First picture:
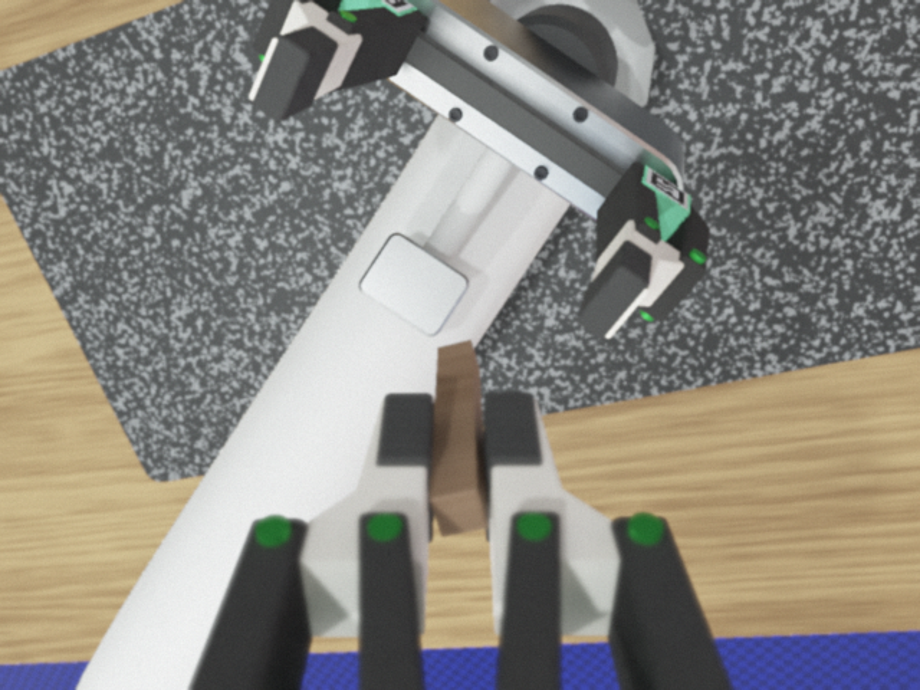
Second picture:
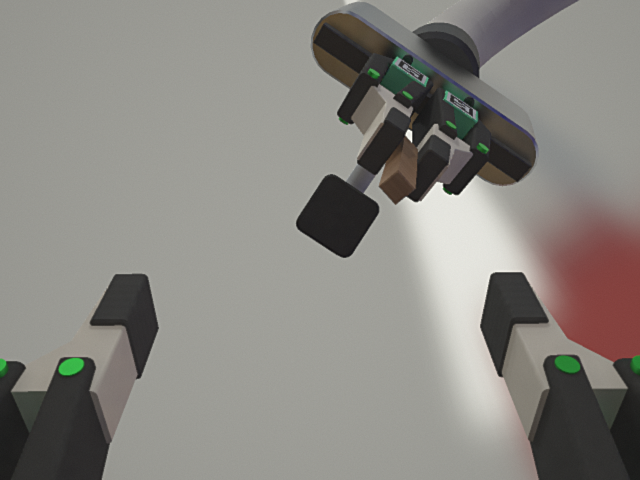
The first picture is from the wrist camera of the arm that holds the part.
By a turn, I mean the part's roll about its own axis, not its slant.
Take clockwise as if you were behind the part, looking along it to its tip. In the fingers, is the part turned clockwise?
no

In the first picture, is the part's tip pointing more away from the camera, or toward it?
away
